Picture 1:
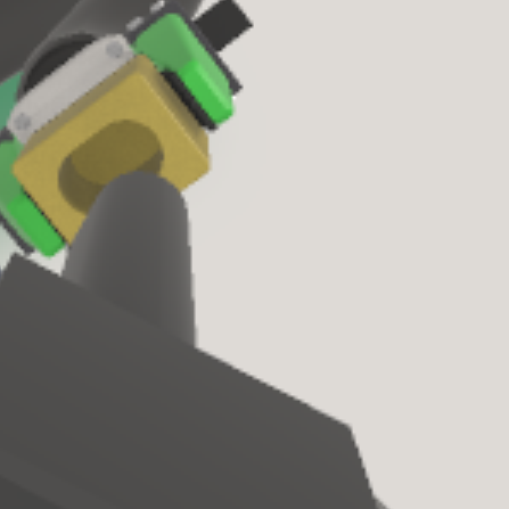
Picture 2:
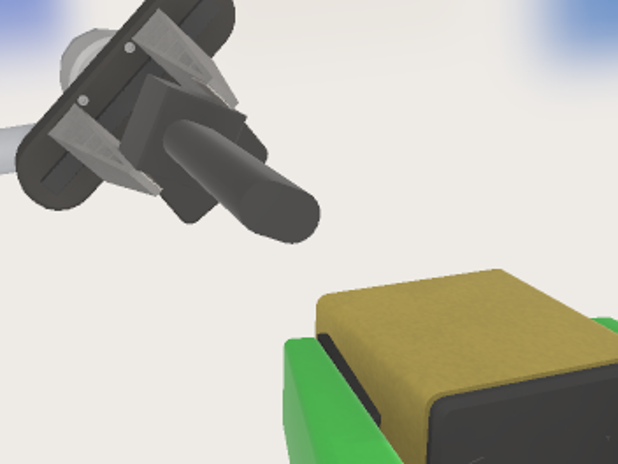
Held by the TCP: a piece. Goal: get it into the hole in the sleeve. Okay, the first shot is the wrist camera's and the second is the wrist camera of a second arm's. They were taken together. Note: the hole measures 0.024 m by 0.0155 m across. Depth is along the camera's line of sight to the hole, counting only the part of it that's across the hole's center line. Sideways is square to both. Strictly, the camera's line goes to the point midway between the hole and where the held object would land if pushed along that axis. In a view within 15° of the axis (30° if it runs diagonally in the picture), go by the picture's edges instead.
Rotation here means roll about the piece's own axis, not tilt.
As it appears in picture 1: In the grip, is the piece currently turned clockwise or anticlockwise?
clockwise
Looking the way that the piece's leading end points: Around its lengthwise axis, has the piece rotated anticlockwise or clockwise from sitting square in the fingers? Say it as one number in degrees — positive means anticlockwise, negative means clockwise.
-21
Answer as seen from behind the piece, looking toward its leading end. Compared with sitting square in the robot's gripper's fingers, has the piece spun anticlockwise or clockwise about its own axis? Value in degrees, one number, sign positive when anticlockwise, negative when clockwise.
-21
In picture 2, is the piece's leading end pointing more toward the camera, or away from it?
toward
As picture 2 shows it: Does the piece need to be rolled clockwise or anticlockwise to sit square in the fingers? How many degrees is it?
21° clockwise
